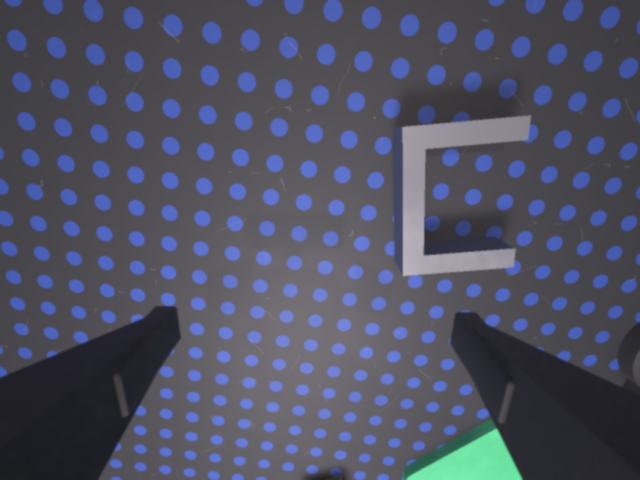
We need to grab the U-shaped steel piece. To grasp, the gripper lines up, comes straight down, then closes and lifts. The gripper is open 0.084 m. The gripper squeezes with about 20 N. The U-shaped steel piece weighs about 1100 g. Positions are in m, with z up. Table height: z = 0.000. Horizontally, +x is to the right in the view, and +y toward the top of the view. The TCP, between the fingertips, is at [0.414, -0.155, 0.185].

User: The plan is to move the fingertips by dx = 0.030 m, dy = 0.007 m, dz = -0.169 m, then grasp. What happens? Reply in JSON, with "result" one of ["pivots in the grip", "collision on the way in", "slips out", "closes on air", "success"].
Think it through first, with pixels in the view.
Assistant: Open fingertips: [303, 199] and [406, 201]
Their height above the table: 0.016 m
Way in: a finger hits the U-shaped steel piece at [412, 212].
Answer: {"result": "collision on the way in"}

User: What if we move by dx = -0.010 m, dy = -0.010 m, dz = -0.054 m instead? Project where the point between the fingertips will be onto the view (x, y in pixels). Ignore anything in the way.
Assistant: [297, 279]
